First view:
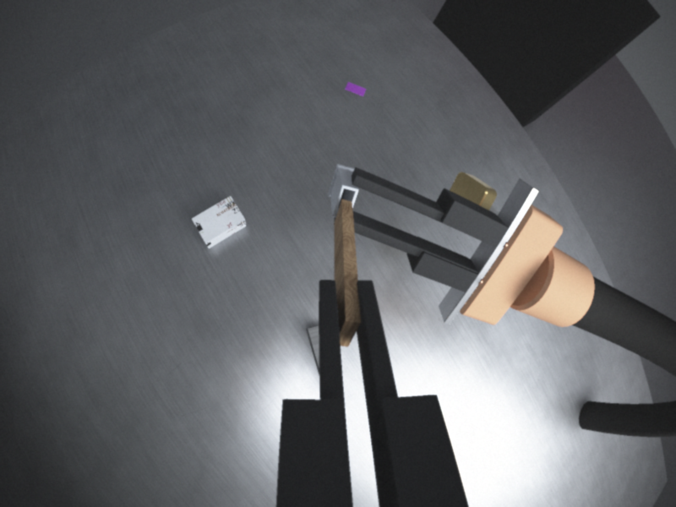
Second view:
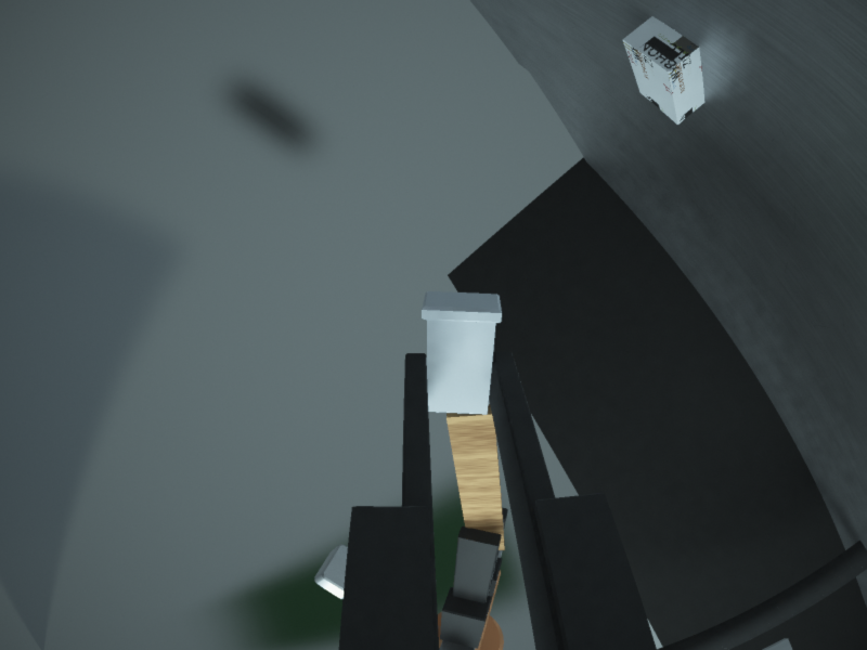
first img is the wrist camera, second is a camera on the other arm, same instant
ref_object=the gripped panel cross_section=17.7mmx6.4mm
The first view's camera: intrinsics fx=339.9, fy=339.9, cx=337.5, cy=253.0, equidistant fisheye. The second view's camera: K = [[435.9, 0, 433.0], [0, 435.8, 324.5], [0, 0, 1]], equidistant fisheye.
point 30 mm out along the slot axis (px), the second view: (454,461)
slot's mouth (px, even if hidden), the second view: (457,404)
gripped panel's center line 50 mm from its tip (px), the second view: (481,495)
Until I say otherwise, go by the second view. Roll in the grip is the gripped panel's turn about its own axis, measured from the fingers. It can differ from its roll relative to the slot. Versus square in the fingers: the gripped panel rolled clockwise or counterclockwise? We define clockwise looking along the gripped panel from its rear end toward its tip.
clockwise
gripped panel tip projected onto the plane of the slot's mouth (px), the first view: (342,210)
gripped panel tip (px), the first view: (342,212)
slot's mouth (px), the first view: (345,203)
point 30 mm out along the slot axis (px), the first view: (349,224)
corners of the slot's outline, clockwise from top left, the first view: (343,188), (355,191), (346,218), (335,215)
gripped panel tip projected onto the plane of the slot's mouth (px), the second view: (470,404)
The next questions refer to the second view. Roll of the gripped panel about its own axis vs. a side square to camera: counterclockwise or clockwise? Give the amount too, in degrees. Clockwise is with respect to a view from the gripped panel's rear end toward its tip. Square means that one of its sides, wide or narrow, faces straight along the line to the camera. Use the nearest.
counterclockwise, 6°
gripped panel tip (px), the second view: (470,410)
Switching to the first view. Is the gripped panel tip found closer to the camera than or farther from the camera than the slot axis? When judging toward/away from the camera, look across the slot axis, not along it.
farther
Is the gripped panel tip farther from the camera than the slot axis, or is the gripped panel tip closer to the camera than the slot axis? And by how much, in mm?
farther, 4.3 mm
